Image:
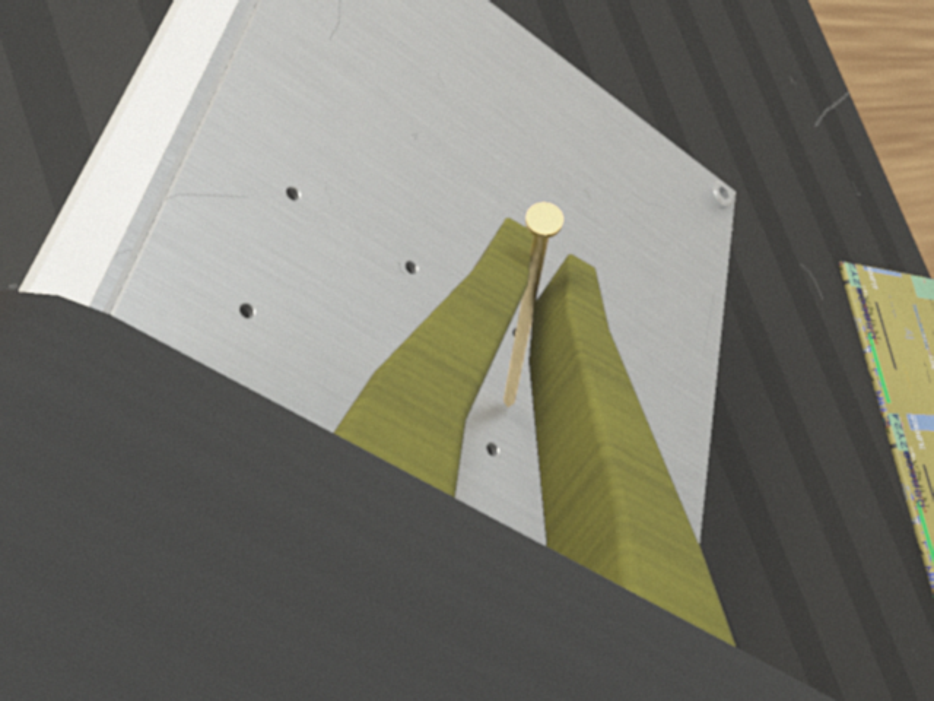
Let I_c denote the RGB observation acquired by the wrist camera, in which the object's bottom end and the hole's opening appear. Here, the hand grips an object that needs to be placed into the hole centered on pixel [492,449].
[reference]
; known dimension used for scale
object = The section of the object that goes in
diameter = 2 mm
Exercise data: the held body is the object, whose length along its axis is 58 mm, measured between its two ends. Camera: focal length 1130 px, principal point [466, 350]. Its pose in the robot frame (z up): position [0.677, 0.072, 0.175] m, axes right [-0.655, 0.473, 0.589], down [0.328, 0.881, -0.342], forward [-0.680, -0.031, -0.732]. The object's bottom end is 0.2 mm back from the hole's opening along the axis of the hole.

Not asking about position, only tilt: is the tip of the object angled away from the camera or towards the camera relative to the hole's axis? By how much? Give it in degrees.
Away, 29°

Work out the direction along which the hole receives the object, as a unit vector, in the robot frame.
[0.00, 0.00, -1.00]

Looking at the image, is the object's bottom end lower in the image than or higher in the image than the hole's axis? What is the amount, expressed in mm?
Higher, 5.2 mm

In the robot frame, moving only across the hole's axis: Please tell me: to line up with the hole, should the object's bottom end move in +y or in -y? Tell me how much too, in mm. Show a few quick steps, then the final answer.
Move down in the image ≈ 5.2 mm, along [0.06, 1.00, 0.00]
Move away from the camera ≈ -6.9 mm, along [-1.00, 0.06, 0.00]
y: 5.2 × 1.0 + -6.9 × 0.06 = 4.8 mm
=> +y, 4.8 mm

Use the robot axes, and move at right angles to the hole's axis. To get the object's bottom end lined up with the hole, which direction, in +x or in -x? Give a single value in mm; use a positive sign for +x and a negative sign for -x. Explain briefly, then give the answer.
Move down in the image ≈ 5.2 mm, along [0.06, 1.00, 0.00]
Move away from the camera ≈ -6.9 mm, along [-1.00, 0.06, 0.00]
x: 5.2 × 0.06 + -6.9 × -1.0 = 7.2 mm
=> 7.2

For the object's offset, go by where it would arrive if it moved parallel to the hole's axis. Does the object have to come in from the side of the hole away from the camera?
Yes

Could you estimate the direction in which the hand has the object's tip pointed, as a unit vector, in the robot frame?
[-0.44, 0.33, -0.83]

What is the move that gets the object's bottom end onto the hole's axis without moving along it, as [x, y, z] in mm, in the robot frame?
[7.2, 4.7, 0.0]

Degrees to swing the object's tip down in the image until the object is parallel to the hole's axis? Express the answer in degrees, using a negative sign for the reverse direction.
-18

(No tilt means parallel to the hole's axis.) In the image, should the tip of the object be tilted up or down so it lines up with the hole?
up

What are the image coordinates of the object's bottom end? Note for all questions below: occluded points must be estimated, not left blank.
[507, 406]

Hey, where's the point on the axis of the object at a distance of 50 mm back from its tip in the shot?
[538, 252]

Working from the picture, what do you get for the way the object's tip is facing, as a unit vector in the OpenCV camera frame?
[-0.04, 0.43, 0.90]

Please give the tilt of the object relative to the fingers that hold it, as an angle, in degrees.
54°

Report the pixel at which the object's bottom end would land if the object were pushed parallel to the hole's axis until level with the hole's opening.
[507, 407]

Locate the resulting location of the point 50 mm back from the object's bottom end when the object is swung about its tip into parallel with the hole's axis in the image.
[738, 292]
